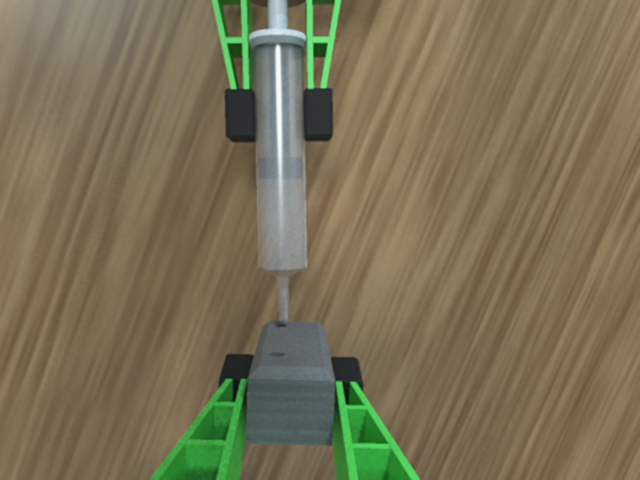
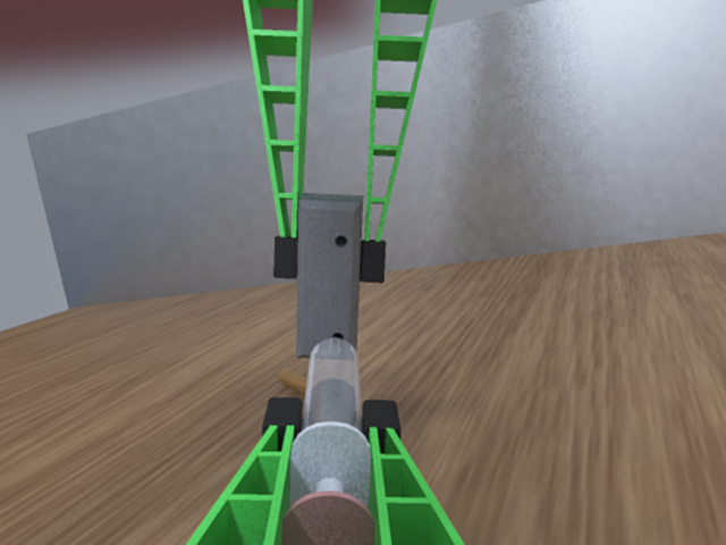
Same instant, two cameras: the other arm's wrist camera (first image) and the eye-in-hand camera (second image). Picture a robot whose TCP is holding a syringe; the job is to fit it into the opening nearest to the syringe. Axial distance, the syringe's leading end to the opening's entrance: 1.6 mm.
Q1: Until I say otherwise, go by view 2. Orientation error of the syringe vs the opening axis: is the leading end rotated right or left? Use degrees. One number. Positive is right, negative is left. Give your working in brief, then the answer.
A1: Leading end at [334, 340]
50 mm back along its center line: [332, 411]
If it were straight, that would be at [322, 410]
The difference has a component of 10.5 px right
At about 3.83 px/mm, that's 10.5 / 3.83 = 2.7 mm
Its back end leans asin(2.7 / 50) = 3° that way, so its leading end points left
Final answer: -3
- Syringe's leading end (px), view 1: [283, 320]
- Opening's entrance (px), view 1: [280, 325]
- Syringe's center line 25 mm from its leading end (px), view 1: [282, 241]
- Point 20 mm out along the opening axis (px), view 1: [282, 262]
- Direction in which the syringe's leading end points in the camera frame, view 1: [0.01, 1.00, 0.07]
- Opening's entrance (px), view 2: [337, 338]
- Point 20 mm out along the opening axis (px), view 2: [333, 361]
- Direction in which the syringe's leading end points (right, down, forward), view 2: [-0.03, -0.27, 0.96]
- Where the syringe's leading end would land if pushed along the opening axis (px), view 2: [335, 339]
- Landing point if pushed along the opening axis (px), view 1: [283, 325]
